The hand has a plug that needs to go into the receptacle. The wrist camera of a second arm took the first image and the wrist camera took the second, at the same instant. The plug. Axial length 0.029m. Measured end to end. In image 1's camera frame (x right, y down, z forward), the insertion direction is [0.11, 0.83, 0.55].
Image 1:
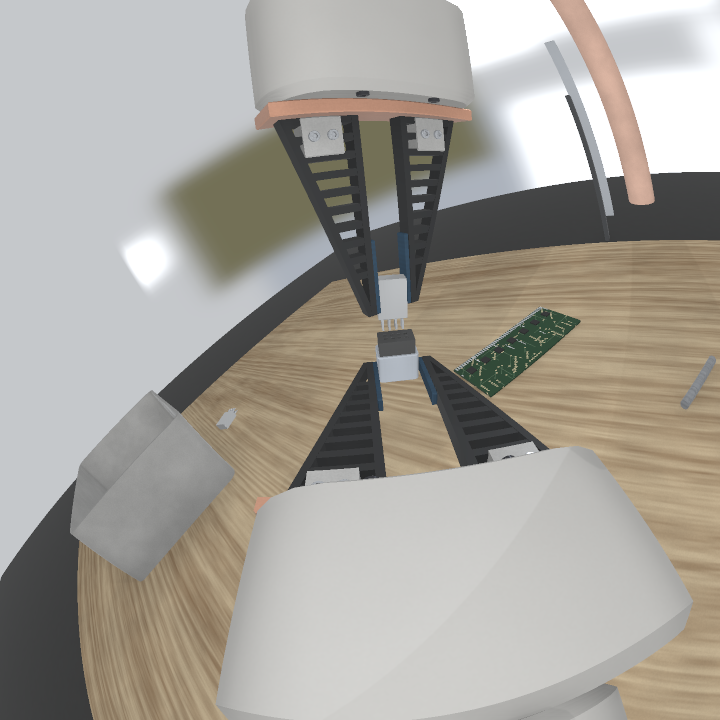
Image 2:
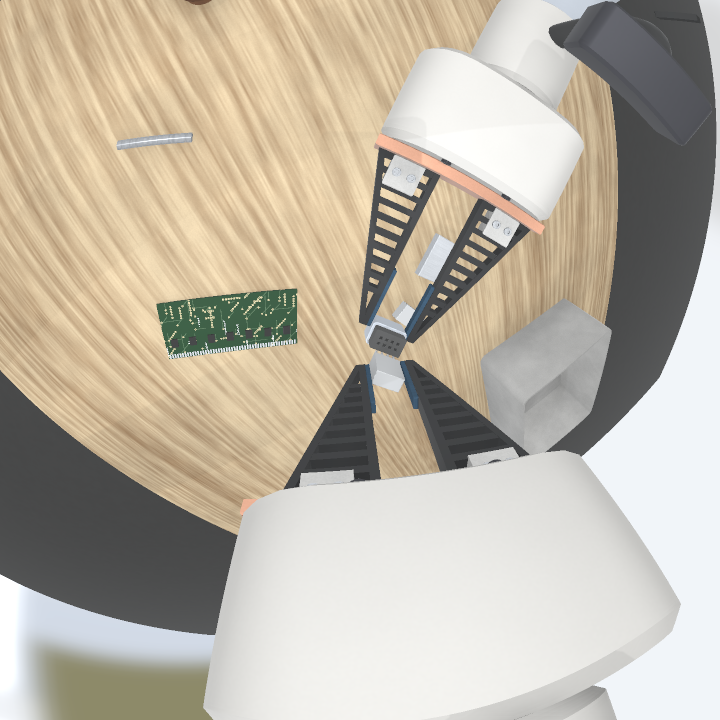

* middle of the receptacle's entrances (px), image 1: (395, 336)
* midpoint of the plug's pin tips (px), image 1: (392, 328)
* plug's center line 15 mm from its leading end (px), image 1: (391, 302)
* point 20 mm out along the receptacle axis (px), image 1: (393, 300)
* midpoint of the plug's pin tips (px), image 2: (383, 356)
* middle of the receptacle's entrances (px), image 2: (388, 343)
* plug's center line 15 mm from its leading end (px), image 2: (385, 369)
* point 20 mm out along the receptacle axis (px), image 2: (393, 359)
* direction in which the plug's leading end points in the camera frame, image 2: [-0.02, -0.44, 0.90]
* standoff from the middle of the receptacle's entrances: 0.04 cm
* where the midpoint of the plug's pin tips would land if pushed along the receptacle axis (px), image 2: (383, 356)
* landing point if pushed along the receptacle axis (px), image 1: (392, 328)
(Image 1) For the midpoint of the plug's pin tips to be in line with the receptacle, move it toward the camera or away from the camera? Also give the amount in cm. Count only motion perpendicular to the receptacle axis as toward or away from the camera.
toward, 0.80 cm
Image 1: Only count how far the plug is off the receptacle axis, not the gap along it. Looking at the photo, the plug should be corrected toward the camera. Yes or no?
Yes
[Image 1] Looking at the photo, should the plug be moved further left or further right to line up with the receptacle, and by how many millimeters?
Further right, 1.4 mm
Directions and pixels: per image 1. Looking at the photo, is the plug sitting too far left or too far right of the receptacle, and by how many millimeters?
Too far left, 1.4 mm
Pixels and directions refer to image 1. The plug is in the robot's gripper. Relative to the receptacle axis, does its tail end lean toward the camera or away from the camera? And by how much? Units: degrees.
away, 2 degrees
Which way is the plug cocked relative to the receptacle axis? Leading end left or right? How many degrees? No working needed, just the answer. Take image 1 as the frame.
left, 1 degree
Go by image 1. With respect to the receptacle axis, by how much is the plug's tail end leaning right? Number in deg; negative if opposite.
1
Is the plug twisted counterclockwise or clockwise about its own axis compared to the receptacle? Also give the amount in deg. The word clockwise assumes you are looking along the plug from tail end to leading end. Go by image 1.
counterclockwise, 1 degree
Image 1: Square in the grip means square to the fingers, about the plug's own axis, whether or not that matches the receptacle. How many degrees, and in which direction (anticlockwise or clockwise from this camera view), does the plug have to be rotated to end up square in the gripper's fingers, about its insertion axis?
26°, anticlockwise
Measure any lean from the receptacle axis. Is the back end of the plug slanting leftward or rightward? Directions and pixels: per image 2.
It slants leftward.
